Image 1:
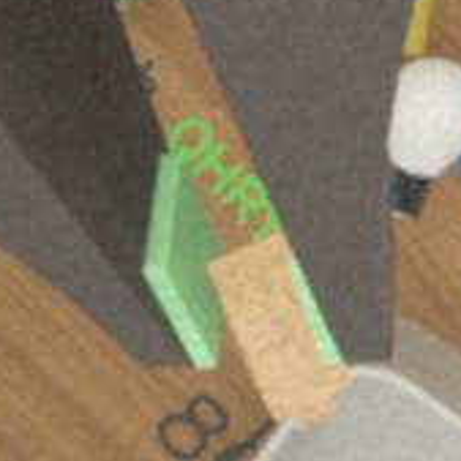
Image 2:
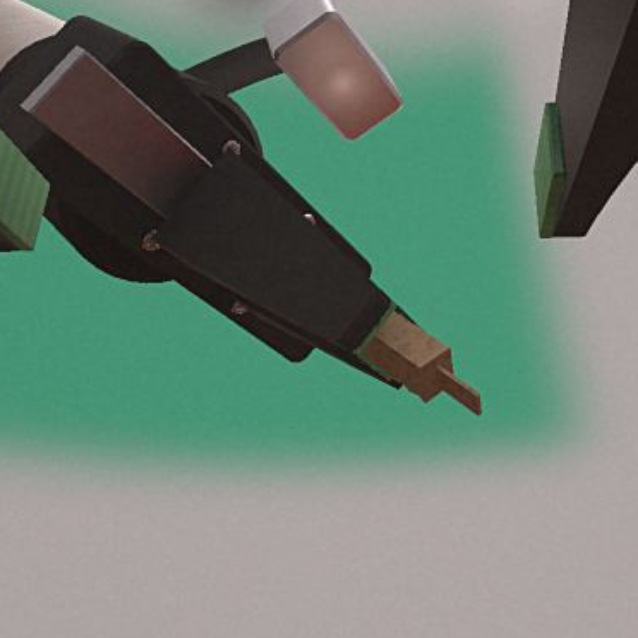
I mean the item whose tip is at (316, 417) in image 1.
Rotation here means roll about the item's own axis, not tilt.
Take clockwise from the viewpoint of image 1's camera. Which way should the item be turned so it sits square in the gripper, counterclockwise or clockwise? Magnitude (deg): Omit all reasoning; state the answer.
Clockwise, 28 deg

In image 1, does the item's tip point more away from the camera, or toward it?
Away
